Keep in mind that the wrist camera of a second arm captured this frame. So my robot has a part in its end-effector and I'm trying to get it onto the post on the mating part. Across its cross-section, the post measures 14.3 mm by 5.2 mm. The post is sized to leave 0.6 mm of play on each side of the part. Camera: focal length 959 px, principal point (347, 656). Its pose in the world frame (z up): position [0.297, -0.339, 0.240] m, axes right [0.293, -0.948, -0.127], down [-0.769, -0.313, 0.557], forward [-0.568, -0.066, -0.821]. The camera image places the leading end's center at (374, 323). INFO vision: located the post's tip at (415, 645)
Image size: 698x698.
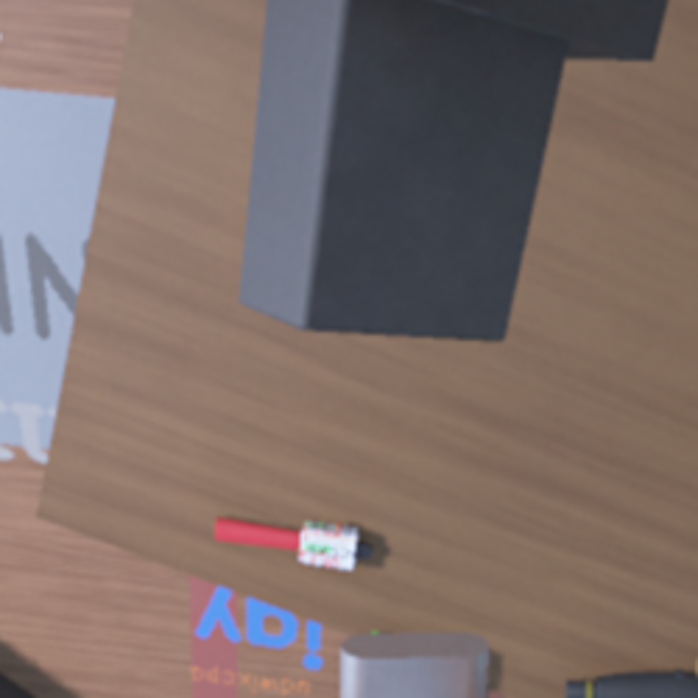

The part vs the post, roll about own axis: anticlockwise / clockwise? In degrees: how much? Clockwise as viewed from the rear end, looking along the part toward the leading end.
Anticlockwise, 29°
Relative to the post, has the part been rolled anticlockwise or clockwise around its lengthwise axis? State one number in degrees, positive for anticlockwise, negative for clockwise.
29
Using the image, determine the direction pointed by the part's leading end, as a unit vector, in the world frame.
[-0.98, -0.16, 0.14]
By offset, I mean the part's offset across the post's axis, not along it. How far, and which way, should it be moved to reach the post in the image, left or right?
4.4 mm right
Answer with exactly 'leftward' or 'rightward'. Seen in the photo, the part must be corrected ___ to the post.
rightward
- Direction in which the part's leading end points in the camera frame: [-0.15, 0.88, 0.45]
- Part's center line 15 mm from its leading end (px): (406, 118)
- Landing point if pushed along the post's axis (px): (369, 638)
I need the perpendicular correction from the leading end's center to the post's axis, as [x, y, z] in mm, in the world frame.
[1.4, -4.2, 0.8]
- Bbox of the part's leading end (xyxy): [235, 302, 508, 343]
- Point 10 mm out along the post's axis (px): (418, 548)
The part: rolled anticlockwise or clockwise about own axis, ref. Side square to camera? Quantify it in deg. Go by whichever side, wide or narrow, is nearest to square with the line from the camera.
Anticlockwise, 35°
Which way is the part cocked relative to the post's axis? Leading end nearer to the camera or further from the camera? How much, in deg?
Nearer, 2°
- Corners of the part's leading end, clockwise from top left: (235, 302), (431, 317), (508, 343), (301, 331)
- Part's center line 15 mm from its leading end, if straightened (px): (376, 115)
